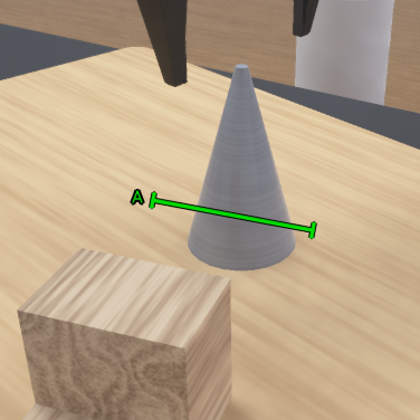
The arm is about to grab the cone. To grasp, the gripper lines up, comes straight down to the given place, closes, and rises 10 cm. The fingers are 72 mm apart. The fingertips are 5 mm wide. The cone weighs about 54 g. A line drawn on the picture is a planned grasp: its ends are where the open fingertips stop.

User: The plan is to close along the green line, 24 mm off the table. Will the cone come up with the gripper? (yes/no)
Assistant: no
